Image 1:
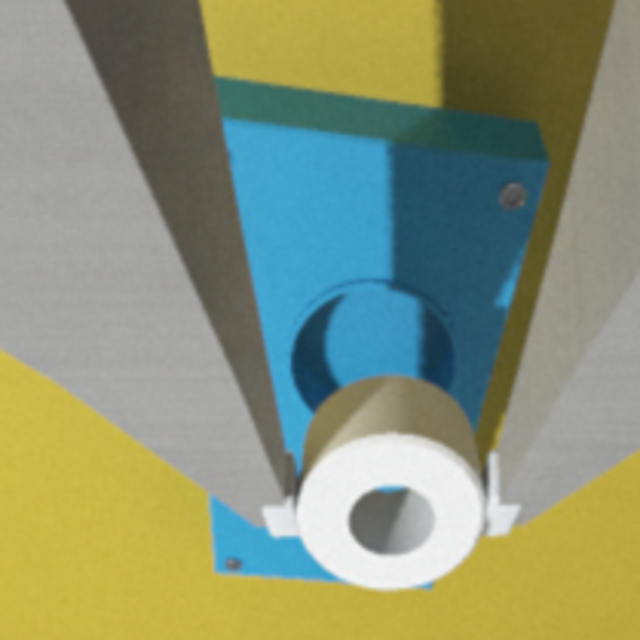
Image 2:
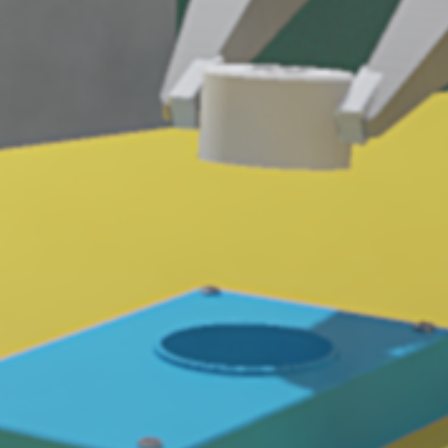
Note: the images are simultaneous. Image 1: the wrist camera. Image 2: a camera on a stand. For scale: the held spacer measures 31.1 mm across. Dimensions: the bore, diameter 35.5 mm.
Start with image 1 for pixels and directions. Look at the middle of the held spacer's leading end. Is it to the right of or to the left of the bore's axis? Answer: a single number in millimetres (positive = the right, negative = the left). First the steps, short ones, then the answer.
Leading end at (389, 457), bore at (373, 369)
Gap along the axis ≈ 37.4 mm
Pushed straight in, it lands at (385, 338)
Its miss has a component of 13.2 px to the right
Scale that way ≈ 4.71 px/mm
Offset = 13.2 / 4.71 = 2.8 mm
So: 2.8
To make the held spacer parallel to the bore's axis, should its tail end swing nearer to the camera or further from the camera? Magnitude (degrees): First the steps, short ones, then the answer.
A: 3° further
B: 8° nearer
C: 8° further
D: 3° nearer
If it were straight, the held spacer would be seen about 40° from end-on
It's seen about 32° from end-on
Its tail end leans 40 - 32 = 8° nearer to the camera, so its leading end points further from the camera
So: C
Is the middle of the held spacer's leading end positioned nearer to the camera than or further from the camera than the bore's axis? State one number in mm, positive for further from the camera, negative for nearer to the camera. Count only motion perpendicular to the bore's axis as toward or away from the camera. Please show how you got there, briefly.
Image 1: leading end at (389, 457), bore at (373, 369)
Image 2: leading end at (274, 162), bore at (246, 344)
Let g be the gap along the axis, d the offset away from image 1's camera, and s the offset to the right in image 1
s ≈ 2.8 mm
In image 1 it looks 14.8 mm out along the axis: 0.55 g + 0.83 d - 0.01 s = 14.8
In image 2 it looks 37.5 mm out along the axis: 0.97 g - 0.24 d - 0.1 s = 37.5
Solving: g = 37.3 mm, d = -6.8 mm
So: -6.8
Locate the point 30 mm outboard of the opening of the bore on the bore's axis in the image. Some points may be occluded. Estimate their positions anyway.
(374, 461)
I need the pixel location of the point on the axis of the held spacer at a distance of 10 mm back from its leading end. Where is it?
(390, 489)
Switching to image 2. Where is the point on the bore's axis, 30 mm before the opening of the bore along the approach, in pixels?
(247, 202)
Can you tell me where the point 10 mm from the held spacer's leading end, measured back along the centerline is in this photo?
(277, 114)
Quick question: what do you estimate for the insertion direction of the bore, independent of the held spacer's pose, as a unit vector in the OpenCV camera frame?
[0.03, 0.99, 0.16]
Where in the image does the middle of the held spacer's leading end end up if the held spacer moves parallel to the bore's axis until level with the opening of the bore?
(272, 338)
